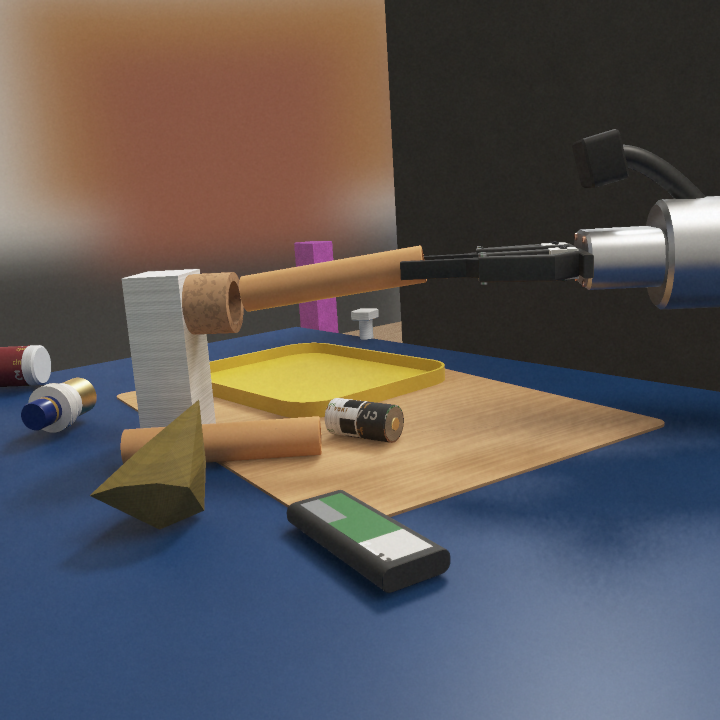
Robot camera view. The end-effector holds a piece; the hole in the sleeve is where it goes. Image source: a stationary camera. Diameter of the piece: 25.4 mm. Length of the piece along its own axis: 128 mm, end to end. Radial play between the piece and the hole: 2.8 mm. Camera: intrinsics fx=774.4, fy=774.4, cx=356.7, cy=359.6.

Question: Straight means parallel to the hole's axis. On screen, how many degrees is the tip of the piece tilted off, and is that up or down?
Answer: 7°, down
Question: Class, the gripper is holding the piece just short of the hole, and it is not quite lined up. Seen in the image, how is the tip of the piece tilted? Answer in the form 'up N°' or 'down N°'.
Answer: down 7°
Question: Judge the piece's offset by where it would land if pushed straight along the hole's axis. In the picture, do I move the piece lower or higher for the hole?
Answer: Move it lower in the picture.
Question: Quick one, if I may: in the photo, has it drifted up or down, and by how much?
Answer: Up, 6 mm
